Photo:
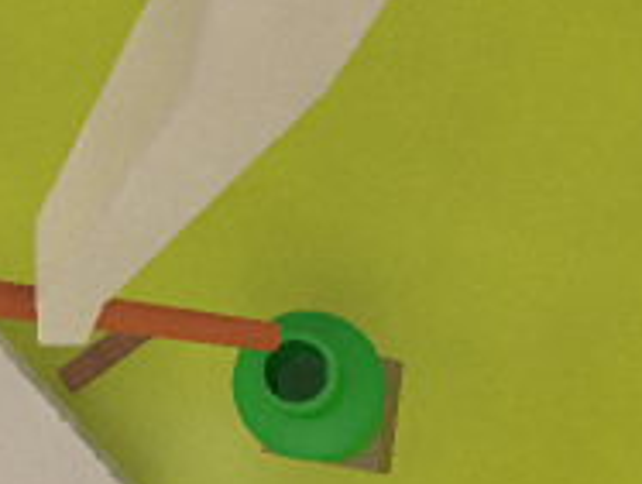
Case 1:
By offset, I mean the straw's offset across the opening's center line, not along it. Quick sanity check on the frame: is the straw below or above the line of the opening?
Above
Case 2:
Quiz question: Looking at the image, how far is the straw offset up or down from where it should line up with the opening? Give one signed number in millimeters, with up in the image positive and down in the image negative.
+6.9 mm
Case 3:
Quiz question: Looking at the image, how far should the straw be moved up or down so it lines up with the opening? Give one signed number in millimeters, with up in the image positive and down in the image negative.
-6.9 mm
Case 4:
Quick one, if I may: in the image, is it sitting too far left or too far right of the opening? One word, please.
left
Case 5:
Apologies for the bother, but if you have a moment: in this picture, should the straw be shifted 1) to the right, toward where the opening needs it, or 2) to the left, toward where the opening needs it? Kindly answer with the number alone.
1
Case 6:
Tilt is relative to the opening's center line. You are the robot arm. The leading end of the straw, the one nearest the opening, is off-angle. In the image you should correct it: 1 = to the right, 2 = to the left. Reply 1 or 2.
2
